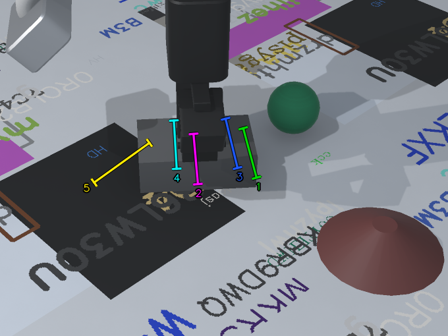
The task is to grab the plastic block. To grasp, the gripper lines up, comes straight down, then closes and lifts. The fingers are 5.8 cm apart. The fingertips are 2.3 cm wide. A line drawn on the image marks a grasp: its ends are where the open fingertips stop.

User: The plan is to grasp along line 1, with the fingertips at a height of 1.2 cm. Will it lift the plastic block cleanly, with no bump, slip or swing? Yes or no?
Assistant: Yes
